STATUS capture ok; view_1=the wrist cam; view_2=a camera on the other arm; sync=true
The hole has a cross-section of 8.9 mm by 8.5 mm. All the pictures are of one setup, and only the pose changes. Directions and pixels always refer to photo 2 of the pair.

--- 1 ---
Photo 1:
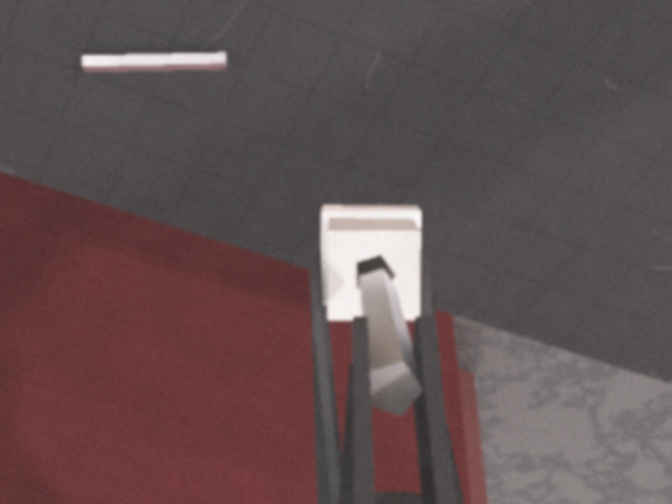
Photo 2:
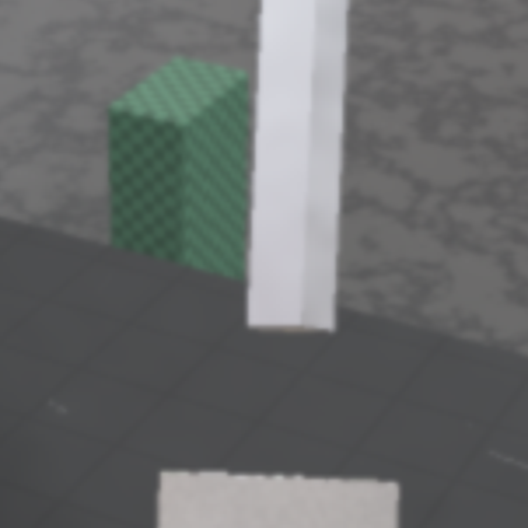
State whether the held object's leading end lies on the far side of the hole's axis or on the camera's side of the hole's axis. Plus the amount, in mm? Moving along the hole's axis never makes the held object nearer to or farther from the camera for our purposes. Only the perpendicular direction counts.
0.0 mm
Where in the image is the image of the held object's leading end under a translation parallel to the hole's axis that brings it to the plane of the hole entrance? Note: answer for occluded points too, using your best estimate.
(279, 477)
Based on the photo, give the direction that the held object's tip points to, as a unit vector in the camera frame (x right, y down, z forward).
[-0.05, 1.00, -0.03]

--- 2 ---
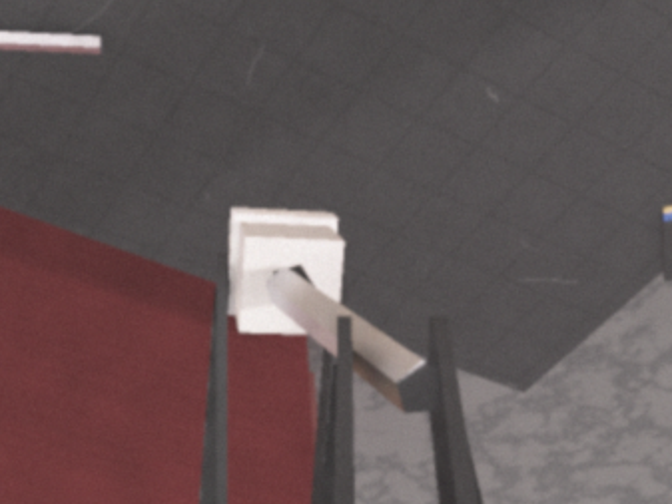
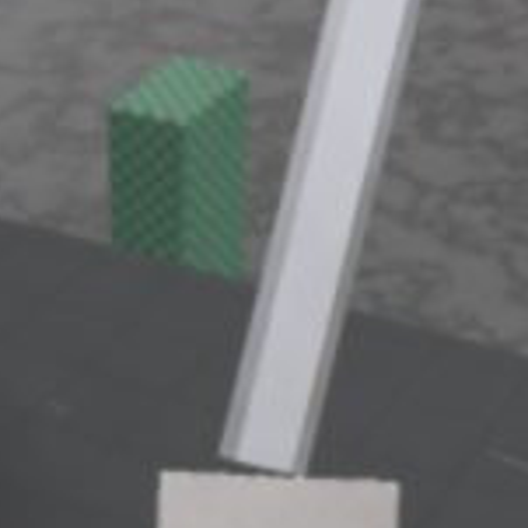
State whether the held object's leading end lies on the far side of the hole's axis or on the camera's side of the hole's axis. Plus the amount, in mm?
0.1 mm to the far side
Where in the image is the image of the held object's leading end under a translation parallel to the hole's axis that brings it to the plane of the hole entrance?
(261, 476)
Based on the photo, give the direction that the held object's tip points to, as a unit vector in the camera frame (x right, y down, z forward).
[-0.24, 0.97, -0.01]

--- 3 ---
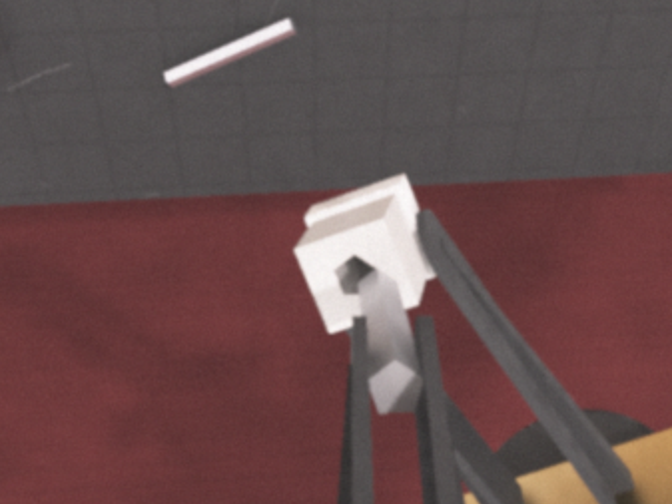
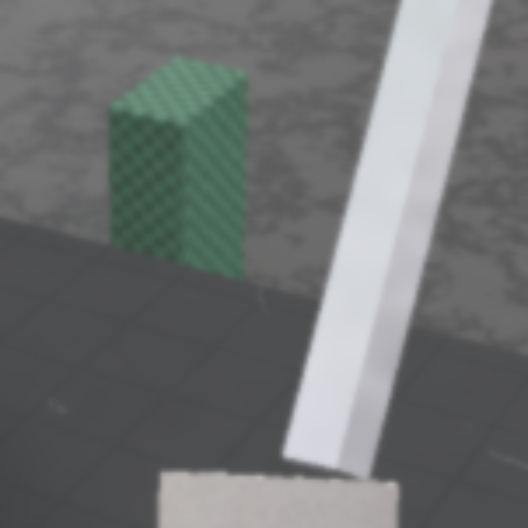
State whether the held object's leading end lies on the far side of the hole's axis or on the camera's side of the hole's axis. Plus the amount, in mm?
3.3 mm to the camera's side
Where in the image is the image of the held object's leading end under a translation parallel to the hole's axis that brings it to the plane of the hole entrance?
(320, 479)
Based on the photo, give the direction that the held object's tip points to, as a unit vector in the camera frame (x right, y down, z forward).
[-0.26, 0.96, -0.08]

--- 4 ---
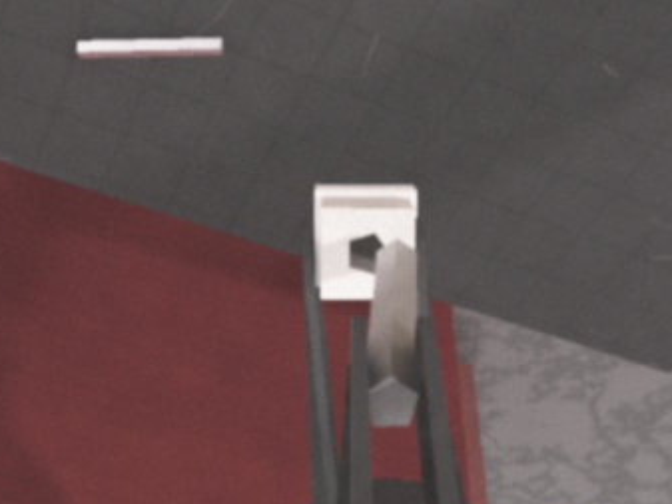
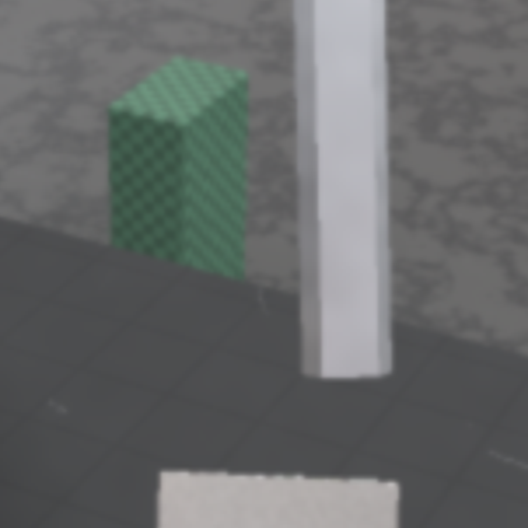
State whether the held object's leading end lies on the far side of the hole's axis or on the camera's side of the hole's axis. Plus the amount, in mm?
1.1 mm to the far side
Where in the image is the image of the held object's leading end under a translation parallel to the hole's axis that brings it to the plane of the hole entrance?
(343, 480)
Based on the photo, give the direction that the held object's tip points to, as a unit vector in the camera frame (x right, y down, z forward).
[0.03, 1.00, 0.09]
